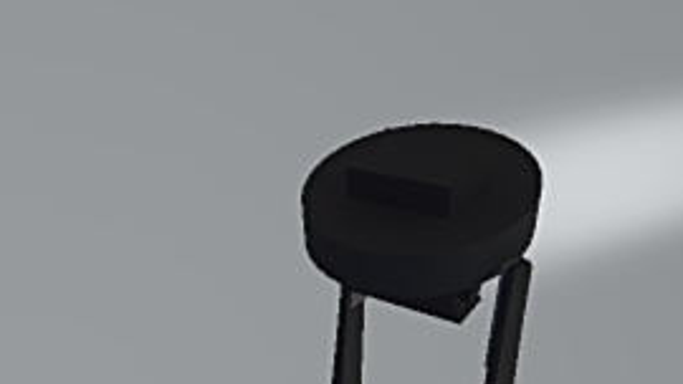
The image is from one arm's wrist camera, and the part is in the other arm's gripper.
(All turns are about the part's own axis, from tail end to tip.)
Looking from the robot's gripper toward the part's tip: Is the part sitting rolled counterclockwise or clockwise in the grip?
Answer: clockwise
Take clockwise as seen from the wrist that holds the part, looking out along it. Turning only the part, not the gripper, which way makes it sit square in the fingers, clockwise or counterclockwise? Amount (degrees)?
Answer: 13° counterclockwise
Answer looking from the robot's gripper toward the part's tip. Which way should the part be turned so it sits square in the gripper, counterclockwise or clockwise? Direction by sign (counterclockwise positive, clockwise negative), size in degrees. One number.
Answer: 13
